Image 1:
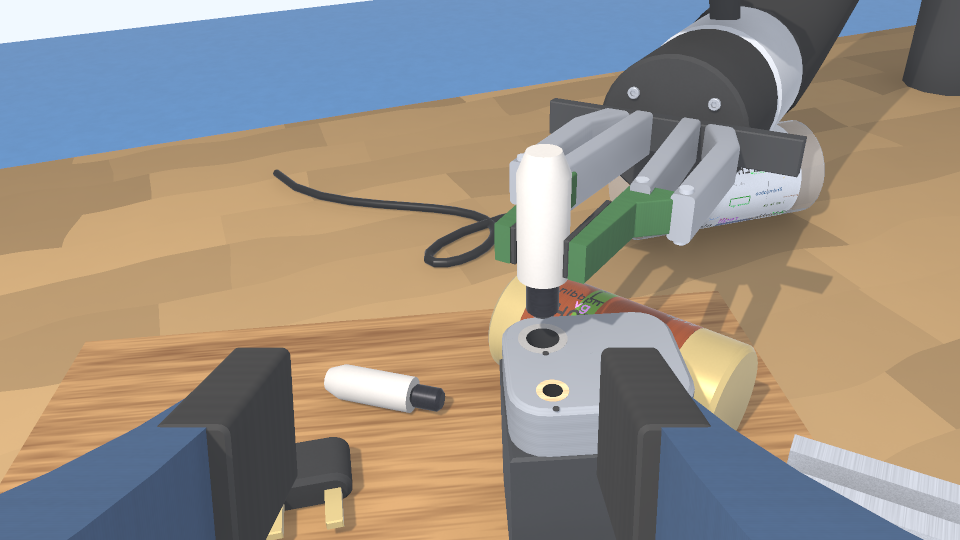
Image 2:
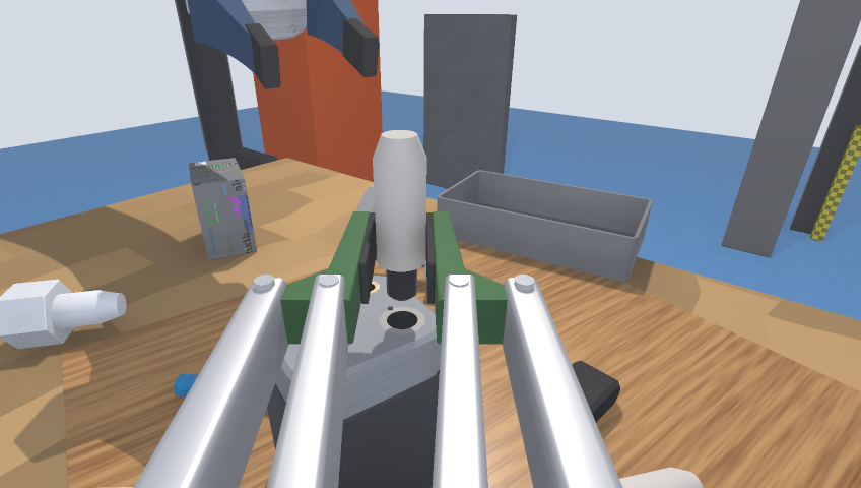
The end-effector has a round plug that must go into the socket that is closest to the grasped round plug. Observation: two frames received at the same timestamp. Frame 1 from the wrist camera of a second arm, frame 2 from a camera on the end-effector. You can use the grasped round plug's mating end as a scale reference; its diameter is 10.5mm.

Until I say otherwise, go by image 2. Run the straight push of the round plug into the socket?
Yes. It's lined up and straight, so slide it straight in.
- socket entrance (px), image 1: [542, 338]
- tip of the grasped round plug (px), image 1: [542, 312]
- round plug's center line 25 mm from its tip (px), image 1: [543, 244]
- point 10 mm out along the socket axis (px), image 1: [542, 313]
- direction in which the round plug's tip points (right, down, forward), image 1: [0.03, 0.86, 0.52]
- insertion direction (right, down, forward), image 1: [0.04, 0.85, 0.53]
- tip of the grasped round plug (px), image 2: [402, 295]
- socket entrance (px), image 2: [402, 320]
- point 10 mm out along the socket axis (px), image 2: [401, 296]
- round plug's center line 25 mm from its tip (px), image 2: [401, 229]
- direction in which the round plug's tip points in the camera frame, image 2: [0.00, 0.89, 0.46]
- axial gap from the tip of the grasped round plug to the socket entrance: 10.4 mm
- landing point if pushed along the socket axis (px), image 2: [402, 319]
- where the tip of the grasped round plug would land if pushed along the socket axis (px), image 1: [542, 338]
